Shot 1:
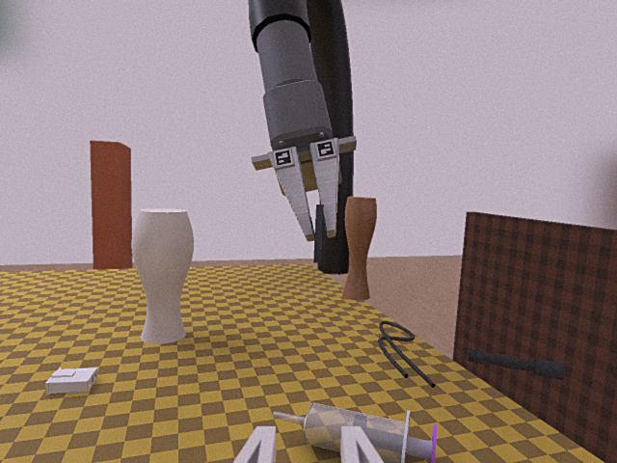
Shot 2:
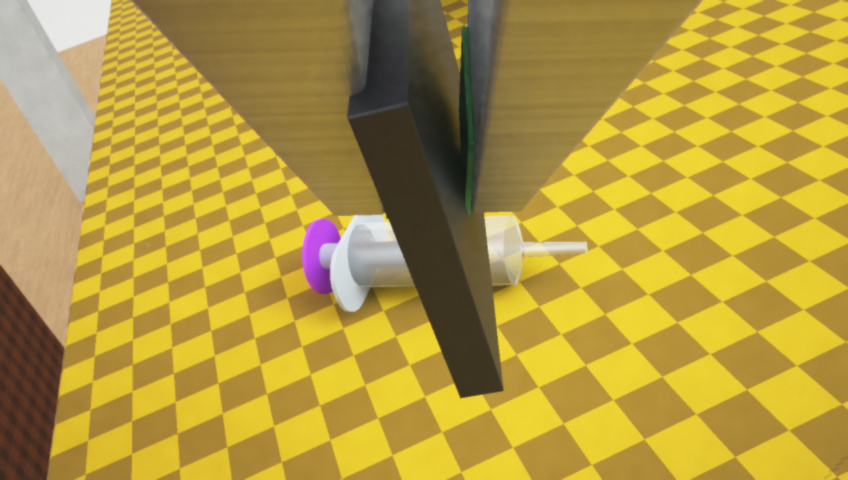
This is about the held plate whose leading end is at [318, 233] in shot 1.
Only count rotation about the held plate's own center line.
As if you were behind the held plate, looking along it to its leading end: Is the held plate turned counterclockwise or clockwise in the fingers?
counterclockwise

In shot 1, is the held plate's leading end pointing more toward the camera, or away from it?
toward
